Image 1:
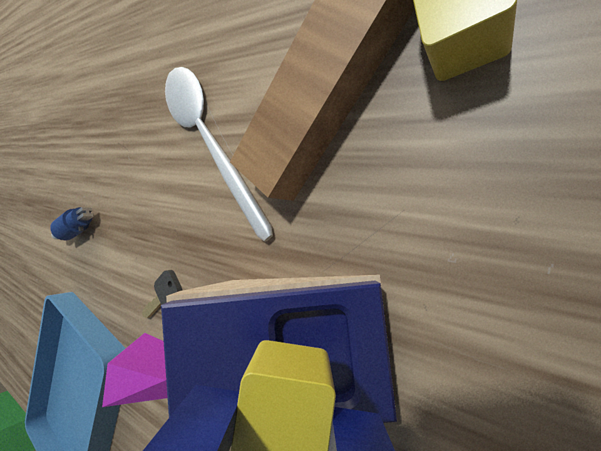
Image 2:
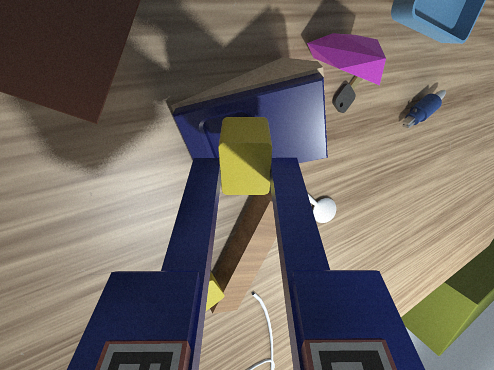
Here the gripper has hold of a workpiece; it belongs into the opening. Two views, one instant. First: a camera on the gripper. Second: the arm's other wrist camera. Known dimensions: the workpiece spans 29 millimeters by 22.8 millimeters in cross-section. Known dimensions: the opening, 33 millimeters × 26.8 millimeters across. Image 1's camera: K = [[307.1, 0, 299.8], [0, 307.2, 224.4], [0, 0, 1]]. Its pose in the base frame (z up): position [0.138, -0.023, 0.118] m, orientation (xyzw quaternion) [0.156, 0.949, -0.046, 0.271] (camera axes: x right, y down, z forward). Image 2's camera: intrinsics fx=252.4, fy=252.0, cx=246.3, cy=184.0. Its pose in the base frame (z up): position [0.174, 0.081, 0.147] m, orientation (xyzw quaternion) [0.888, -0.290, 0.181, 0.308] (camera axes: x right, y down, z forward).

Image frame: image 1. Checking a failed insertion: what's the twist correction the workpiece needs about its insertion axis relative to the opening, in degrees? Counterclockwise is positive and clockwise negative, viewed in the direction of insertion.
14°
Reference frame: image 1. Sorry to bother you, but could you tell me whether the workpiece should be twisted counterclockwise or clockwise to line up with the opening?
Counterclockwise
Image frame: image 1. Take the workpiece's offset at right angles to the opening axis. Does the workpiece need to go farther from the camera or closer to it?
Closer to the camera, by 6 mm.
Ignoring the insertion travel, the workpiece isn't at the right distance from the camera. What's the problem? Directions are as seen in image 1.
It's too far from the camera.
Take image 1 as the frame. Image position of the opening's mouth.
(314, 359)
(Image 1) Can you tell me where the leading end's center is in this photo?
(287, 390)
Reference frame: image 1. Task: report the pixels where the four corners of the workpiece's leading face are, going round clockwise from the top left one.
(259, 338), (329, 349), (317, 443), (245, 431)
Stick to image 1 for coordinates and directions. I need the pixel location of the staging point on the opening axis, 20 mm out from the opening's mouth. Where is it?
(315, 384)
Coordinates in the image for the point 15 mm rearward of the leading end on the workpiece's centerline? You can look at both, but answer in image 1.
(284, 416)
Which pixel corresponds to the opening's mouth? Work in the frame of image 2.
(231, 143)
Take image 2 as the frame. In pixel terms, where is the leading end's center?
(245, 142)
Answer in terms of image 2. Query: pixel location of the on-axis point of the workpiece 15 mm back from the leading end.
(245, 158)
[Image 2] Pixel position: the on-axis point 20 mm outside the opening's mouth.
(230, 162)
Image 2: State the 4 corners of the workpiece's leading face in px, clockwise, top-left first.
(222, 116), (268, 116), (265, 165), (225, 165)
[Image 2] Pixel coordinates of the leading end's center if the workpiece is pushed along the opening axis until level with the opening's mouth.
(245, 132)
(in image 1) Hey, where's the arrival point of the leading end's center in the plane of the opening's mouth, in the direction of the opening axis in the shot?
(289, 375)
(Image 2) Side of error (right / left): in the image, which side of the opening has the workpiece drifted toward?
Right
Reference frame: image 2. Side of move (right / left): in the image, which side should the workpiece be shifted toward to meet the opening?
Left
